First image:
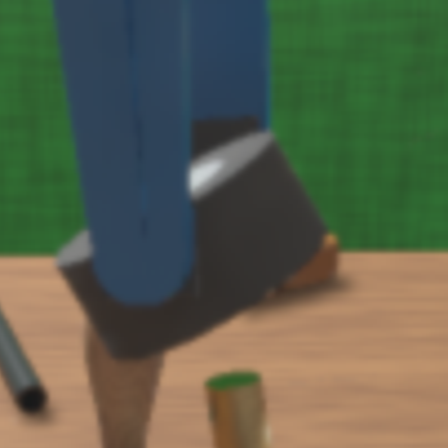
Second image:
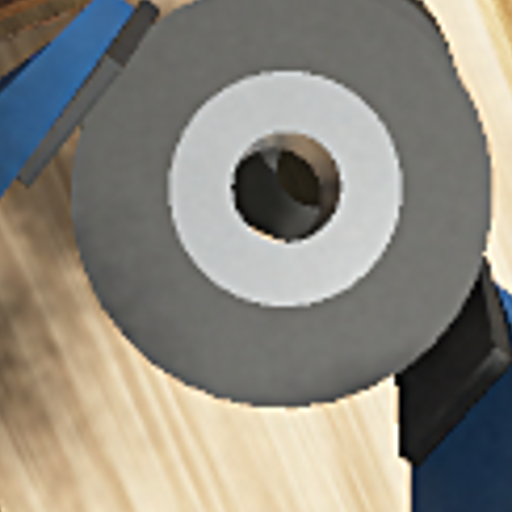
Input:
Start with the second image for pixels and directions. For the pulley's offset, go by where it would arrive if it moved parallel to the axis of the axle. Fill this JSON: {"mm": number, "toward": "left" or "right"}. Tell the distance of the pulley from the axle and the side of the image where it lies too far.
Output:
{"mm": 4.3, "toward": "left"}
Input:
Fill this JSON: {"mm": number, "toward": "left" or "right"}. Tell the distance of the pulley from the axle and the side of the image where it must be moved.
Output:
{"mm": 4.3, "toward": "right"}
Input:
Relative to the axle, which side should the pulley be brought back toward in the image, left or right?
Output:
Right
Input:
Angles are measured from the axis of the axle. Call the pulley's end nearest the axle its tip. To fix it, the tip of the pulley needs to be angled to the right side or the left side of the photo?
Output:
It needs to be angled to the right side.
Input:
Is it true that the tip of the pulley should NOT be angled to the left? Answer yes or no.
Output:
yes
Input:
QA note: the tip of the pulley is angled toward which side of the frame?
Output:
Left
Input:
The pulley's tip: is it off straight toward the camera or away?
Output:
Away, by 21°.
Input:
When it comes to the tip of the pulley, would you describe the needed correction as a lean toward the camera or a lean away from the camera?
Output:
Toward
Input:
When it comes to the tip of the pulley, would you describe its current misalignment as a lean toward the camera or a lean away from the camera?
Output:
Away
